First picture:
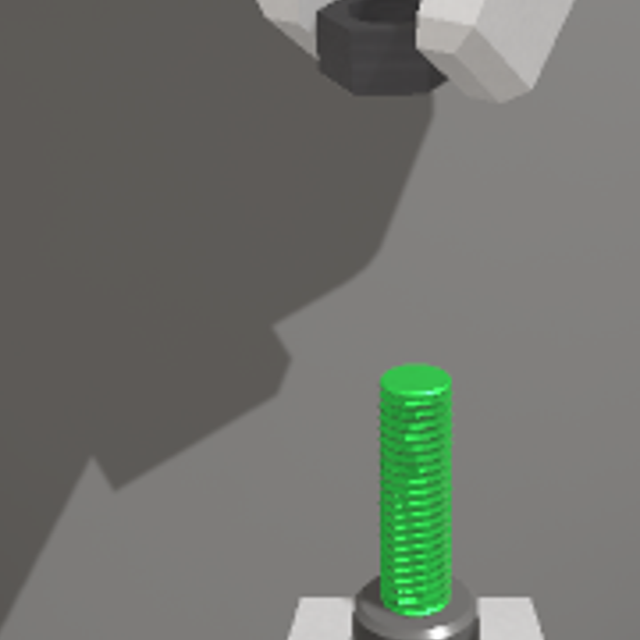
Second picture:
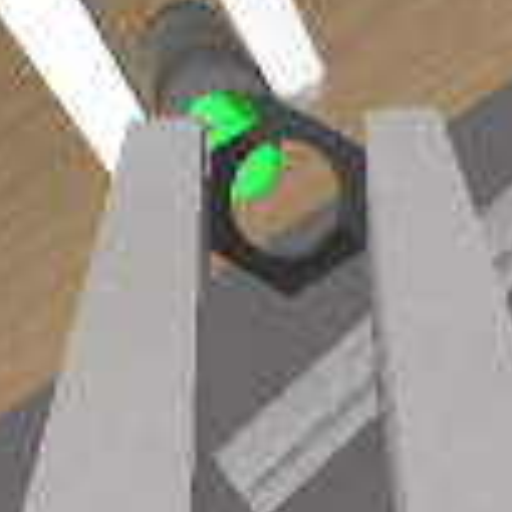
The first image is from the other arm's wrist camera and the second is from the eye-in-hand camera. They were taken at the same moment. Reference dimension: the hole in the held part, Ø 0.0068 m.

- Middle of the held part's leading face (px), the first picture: (391, 73)
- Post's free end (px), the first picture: (415, 378)
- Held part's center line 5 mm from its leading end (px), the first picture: (390, 10)
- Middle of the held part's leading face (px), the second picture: (285, 196)
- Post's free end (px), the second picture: (237, 159)
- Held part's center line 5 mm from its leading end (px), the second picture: (287, 199)
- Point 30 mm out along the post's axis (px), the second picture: (269, 232)
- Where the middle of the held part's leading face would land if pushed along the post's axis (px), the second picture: (255, 142)
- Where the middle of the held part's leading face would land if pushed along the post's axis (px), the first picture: (392, 380)
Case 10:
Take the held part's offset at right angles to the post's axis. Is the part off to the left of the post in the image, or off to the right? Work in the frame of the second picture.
It's off to the right.
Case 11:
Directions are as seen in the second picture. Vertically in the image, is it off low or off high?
High
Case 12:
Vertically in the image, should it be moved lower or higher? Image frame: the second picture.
Lower
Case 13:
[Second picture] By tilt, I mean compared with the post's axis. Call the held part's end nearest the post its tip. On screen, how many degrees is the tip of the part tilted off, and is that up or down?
7°, down
